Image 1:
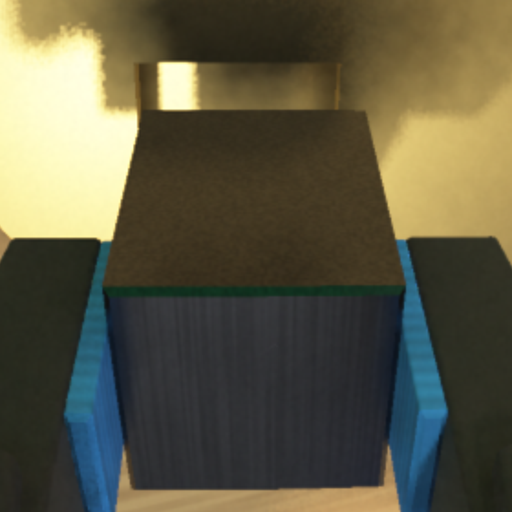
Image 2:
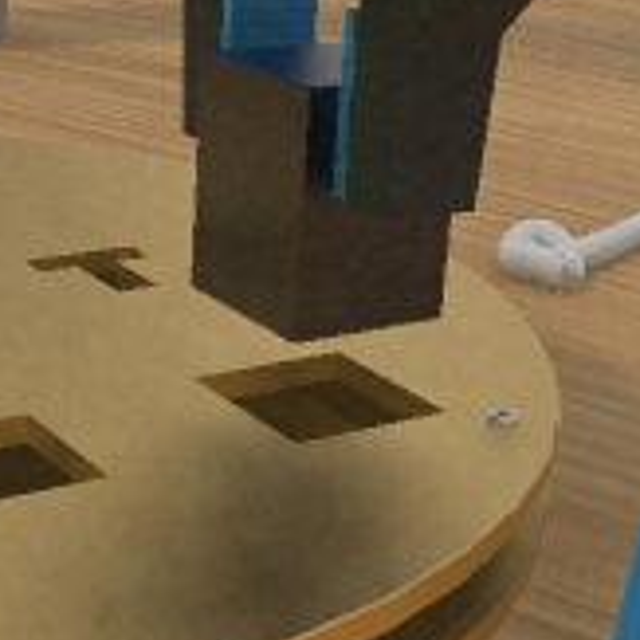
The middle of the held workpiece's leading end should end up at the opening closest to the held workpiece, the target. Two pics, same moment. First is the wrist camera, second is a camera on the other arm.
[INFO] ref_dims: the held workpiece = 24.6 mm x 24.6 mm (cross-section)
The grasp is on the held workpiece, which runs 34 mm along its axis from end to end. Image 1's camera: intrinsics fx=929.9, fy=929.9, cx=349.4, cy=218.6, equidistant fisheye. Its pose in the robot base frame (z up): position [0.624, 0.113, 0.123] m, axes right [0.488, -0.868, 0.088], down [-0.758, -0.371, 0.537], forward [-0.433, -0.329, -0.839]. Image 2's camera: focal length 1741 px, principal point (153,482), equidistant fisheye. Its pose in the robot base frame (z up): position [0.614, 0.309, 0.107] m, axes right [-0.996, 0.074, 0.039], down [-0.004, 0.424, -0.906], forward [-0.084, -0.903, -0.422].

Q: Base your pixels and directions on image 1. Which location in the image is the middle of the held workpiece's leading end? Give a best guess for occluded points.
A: (253,202)
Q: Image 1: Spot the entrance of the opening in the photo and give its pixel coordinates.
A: (237,154)
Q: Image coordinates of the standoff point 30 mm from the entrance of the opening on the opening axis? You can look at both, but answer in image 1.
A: (233,295)
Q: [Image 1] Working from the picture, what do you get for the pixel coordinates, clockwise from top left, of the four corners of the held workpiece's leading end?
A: (148,112), (359,112), (348,282), (160,283)
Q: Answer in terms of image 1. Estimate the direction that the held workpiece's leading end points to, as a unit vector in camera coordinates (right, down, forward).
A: [-0.09, -0.54, 0.84]
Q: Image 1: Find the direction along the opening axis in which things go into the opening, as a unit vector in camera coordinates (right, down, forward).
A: [-0.09, -0.54, 0.84]
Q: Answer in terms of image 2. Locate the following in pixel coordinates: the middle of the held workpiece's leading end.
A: (314,304)
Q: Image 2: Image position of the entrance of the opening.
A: (318,394)
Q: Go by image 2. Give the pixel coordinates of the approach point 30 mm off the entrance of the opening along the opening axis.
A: (335,184)
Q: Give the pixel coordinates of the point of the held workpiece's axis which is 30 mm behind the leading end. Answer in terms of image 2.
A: (330,89)
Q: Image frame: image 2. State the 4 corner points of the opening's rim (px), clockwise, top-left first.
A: (192,377), (338,351), (447,412), (295,444)
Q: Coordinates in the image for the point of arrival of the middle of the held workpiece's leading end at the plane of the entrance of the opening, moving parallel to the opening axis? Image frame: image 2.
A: (307,389)
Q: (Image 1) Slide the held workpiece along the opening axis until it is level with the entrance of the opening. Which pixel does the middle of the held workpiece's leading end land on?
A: (253,151)
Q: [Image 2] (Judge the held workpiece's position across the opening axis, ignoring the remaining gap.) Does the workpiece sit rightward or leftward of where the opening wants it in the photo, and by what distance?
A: Leftward, 1.6 mm
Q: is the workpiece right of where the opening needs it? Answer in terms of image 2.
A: no
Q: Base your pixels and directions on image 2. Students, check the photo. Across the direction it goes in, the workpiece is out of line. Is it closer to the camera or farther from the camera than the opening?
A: Farther
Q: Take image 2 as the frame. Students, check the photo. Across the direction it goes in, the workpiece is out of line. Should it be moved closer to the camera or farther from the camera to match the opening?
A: Closer
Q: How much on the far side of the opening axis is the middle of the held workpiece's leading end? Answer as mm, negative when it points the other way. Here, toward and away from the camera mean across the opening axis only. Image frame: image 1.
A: -0.4
